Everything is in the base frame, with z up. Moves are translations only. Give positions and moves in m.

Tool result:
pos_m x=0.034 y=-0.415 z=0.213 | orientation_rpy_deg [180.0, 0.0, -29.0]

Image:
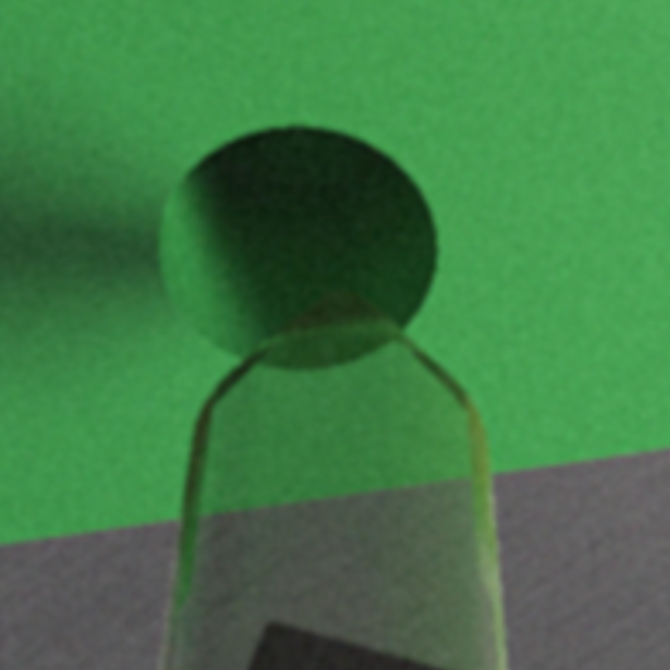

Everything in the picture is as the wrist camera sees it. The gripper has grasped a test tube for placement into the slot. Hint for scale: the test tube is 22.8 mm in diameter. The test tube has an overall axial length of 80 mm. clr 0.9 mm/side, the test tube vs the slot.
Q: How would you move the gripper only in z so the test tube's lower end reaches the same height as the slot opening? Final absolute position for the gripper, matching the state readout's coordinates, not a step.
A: x=0.034 y=-0.415 z=0.204
